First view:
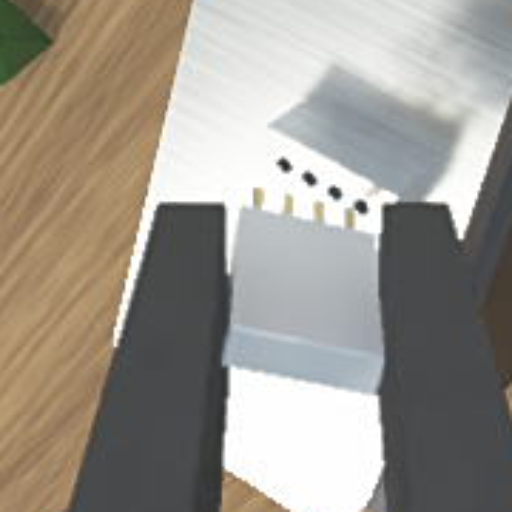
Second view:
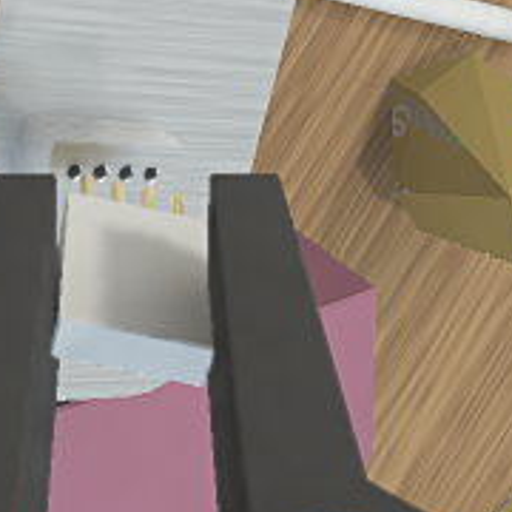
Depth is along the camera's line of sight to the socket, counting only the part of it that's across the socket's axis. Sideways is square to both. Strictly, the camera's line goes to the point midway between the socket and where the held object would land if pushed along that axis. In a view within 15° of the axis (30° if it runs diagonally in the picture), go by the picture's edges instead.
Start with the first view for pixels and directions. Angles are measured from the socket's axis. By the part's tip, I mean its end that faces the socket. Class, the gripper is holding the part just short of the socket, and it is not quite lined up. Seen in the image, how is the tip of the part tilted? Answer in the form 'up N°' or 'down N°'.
up 21°
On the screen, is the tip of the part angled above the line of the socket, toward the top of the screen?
Yes
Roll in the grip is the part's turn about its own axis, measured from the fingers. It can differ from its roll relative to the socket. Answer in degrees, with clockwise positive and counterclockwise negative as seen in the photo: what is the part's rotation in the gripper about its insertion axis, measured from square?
+13°
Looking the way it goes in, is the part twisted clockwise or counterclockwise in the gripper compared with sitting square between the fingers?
It's twisted clockwise in the gripper.
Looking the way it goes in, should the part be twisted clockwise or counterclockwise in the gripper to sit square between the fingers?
It should be twisted counterclockwise in the gripper.
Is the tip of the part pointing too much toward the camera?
No
